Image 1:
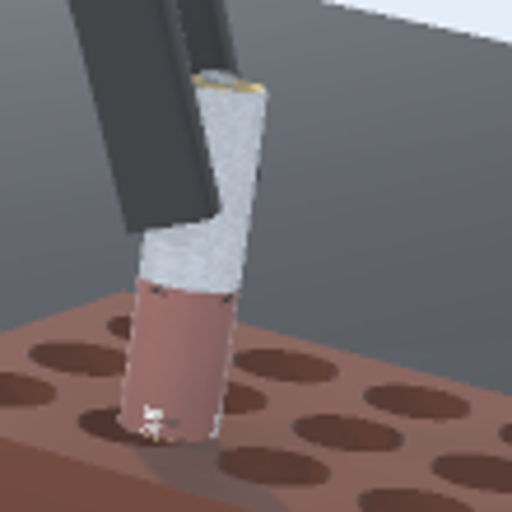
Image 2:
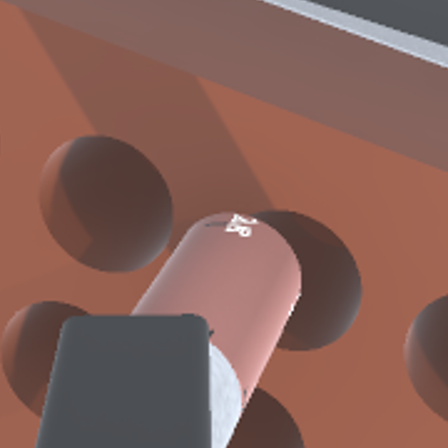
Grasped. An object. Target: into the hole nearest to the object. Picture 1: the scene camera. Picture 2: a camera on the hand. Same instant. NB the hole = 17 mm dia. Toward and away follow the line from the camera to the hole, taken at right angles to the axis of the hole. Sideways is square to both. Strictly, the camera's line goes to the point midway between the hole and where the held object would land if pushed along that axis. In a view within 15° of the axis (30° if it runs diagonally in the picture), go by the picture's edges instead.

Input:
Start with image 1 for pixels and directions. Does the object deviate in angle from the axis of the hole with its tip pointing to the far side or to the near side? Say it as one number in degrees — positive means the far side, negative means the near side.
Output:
-5.0
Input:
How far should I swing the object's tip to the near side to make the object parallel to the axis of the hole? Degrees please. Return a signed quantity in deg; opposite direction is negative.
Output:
-5.0
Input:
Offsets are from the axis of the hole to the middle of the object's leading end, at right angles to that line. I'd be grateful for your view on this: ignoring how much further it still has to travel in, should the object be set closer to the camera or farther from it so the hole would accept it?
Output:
farther
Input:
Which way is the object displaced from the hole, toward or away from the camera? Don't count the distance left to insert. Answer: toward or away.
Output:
toward
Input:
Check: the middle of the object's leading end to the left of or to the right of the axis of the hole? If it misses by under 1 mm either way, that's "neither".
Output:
right
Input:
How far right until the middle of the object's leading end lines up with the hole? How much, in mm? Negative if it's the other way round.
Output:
-4.8
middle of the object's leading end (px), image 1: (168, 430)
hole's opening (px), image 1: (134, 427)
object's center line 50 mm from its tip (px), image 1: (217, 82)
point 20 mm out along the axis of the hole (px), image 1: (150, 292)
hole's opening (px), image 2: (286, 281)
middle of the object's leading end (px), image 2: (240, 268)
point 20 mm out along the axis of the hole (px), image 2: (230, 374)
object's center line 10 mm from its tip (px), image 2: (211, 318)
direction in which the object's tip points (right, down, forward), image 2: [0.32, -0.32, 0.89]
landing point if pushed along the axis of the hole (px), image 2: (242, 265)
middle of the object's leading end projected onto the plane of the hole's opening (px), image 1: (167, 435)
